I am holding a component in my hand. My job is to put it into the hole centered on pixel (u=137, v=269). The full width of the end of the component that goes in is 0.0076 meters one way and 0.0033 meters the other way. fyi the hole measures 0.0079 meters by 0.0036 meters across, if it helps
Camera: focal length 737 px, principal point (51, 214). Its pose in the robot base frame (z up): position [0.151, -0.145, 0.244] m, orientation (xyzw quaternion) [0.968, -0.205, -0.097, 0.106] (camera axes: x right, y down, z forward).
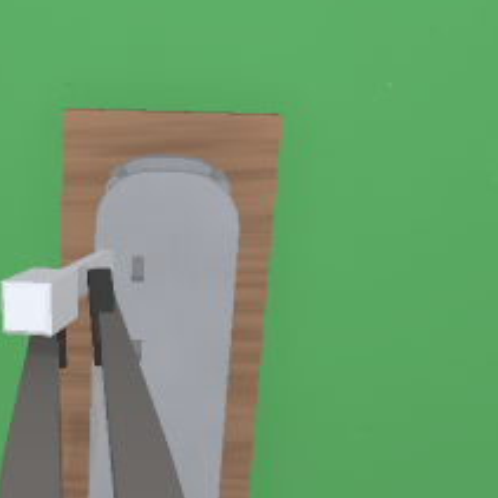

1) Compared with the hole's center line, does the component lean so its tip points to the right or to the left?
Right
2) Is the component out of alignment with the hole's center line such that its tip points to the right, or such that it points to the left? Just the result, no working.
Right
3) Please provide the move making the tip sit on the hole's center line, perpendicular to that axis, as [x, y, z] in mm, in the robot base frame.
[5.8, -7.9, 0.0]
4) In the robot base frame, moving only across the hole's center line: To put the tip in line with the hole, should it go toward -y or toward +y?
-y
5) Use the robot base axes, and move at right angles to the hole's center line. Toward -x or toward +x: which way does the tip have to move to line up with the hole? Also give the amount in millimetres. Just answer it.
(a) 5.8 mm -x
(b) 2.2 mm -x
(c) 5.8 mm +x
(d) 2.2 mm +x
c
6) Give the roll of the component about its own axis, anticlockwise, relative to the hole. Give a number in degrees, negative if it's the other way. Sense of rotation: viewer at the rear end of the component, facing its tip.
4
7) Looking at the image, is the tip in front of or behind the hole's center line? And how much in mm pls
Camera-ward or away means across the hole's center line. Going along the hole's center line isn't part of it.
3.5 mm in front
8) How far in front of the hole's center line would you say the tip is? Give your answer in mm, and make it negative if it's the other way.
3.5
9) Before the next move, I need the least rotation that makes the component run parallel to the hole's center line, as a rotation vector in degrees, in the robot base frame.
[13, 6, 0]
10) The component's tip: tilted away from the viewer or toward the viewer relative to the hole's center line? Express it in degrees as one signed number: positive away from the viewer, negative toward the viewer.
8
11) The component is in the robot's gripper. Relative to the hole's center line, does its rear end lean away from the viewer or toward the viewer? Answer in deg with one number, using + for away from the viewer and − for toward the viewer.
-8
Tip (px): (107, 262)
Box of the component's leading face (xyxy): [101, 249, 112, 276]
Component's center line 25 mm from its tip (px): (82, 276)
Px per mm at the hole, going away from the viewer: 3.2
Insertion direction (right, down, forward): [0.14, -0.24, 0.96]
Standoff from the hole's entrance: 9.8 mm
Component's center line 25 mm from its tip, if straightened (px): (99, 293)
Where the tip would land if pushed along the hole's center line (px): (109, 252)
